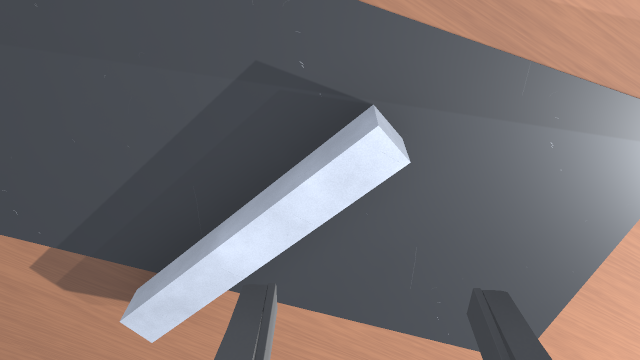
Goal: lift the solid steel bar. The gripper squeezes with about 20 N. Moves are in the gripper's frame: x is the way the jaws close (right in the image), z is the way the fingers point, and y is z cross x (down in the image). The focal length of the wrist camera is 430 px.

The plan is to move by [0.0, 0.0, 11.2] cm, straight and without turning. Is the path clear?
Yes

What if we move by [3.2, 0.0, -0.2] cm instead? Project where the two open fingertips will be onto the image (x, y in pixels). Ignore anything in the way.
[388, 302] and [584, 308]

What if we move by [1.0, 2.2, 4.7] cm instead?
[316, 252] and [452, 255]
